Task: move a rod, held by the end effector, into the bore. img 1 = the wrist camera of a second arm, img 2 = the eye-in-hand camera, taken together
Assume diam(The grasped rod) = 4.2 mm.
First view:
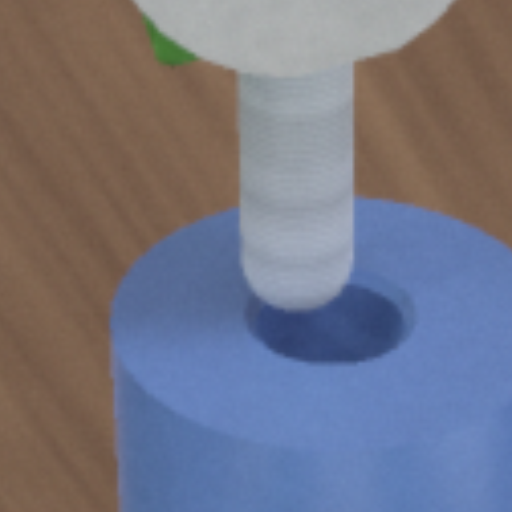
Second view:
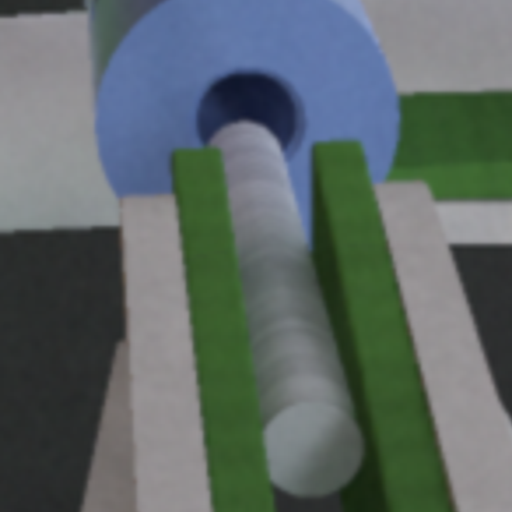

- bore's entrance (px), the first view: [330, 313]
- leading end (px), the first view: [297, 300]
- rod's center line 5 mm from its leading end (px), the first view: [296, 188]
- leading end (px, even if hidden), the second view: [240, 146]
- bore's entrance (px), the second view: [247, 123]
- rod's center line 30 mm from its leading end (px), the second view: [307, 433]
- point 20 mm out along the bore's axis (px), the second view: [288, 290]
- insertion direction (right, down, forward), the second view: [0.00, -0.20, 0.98]
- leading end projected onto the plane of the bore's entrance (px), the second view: [239, 144]
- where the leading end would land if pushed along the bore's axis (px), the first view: [297, 308]

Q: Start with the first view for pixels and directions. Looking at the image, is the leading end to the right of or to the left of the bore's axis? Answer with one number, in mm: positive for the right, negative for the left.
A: -1.2

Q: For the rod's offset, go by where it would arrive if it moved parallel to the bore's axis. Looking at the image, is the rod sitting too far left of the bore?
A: Yes

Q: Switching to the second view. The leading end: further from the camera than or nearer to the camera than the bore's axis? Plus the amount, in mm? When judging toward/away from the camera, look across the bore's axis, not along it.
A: further, 1.1 mm

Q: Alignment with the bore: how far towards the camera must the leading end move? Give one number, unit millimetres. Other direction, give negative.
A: 1.1

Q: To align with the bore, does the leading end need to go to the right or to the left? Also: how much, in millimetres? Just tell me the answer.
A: right, 0.6 mm

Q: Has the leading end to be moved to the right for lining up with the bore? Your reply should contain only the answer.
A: yes
